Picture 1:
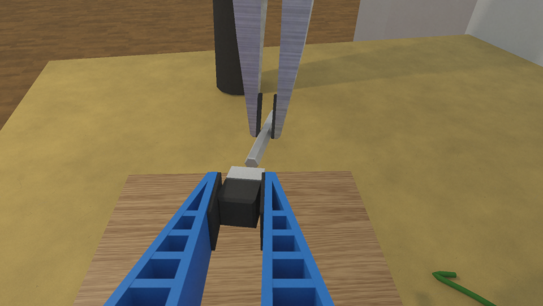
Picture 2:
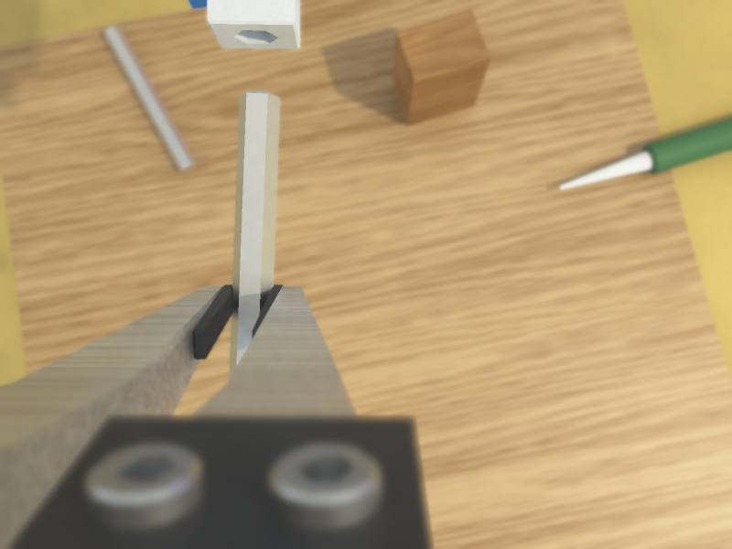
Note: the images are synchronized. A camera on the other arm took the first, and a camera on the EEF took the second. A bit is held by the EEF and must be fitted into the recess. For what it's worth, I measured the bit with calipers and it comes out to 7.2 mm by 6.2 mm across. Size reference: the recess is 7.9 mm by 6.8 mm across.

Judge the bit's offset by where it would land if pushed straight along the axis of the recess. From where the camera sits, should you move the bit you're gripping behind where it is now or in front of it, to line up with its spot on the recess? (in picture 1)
Behind

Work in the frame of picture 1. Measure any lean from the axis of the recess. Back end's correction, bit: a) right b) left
b

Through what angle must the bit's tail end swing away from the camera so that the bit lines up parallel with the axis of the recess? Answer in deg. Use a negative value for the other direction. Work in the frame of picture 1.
0

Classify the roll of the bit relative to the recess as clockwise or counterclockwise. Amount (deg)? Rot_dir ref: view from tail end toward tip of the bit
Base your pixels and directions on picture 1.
2 degrees counterclockwise
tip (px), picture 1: (251,164)
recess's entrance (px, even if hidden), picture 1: (248,179)
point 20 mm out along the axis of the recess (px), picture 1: (256,157)
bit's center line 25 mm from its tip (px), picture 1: (262,141)
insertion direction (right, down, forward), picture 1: [-0.14, 0.47, -0.87]
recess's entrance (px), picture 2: (256,37)
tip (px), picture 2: (259,95)
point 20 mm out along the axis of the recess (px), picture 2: (256,151)
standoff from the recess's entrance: 11 mm
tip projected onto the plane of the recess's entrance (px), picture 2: (260,33)
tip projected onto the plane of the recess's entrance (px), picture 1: (246,176)
